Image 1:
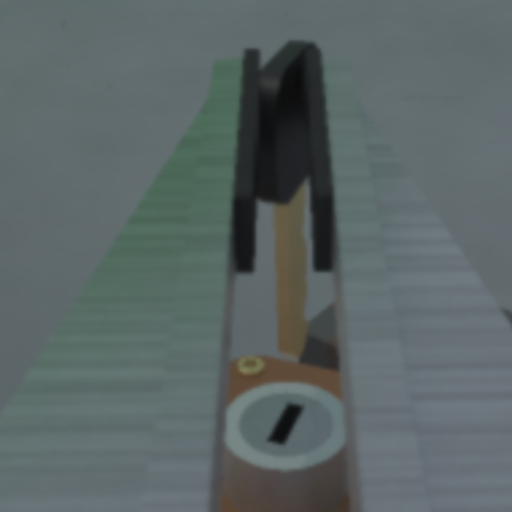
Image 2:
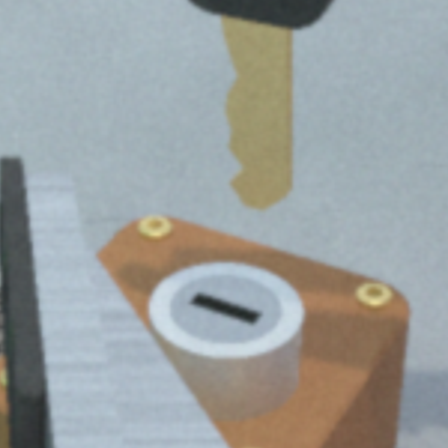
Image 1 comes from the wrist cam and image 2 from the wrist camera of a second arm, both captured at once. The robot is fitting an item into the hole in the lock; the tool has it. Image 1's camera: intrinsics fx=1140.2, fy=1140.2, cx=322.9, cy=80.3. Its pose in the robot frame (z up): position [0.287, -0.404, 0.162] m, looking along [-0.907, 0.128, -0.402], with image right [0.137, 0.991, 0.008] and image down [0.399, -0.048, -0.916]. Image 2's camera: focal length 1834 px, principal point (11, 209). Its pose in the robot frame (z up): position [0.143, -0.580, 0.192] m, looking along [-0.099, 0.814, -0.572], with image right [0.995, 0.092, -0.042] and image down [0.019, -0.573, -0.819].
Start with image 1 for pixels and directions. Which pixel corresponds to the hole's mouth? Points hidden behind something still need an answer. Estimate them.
(285, 423)
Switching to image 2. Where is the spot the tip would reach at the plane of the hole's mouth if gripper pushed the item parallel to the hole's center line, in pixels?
(253, 304)
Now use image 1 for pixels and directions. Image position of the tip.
(294, 352)
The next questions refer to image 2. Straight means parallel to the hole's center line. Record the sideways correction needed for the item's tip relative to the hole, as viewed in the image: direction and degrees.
Left, 3°
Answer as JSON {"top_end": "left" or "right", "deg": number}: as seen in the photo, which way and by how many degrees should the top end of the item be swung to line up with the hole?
{"top_end": "right", "deg": 3}
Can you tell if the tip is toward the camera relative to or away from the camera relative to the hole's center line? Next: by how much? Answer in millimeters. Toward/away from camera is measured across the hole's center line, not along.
Away, 1.1 mm
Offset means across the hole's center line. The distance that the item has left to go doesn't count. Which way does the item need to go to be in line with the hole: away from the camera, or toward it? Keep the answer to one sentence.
It needs to go toward the camera.
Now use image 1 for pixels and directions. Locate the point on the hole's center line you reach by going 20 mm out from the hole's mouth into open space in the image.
(285, 316)
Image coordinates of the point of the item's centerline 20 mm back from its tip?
(291, 232)
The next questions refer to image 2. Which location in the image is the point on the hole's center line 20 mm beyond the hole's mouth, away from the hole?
(229, 182)
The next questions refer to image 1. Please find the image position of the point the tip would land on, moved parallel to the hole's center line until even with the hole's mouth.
(295, 438)
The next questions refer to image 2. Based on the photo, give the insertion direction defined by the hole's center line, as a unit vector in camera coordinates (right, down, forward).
[0.04, 0.82, 0.57]
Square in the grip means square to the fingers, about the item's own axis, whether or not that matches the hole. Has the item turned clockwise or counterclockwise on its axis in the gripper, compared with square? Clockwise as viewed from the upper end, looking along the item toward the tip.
Clockwise
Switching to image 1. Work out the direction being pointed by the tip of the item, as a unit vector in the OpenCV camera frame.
[0.01, 0.93, 0.36]
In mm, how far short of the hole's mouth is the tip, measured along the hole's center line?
16.0 mm
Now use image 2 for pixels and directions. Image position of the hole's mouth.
(225, 308)
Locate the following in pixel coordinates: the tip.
(257, 204)
